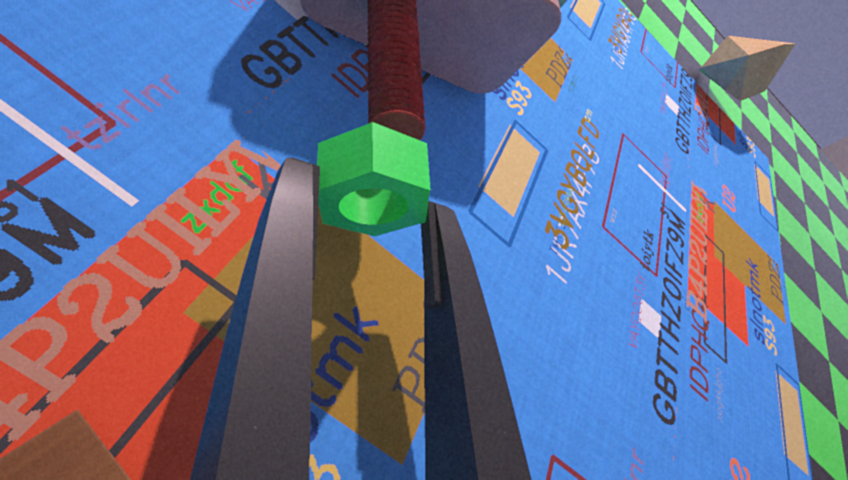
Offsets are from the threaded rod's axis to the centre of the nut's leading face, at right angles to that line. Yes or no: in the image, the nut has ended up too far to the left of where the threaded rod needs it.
Yes
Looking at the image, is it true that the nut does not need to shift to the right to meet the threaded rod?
No
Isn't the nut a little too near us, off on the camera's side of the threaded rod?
Yes
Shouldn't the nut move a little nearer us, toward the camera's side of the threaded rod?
No
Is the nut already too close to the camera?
Yes
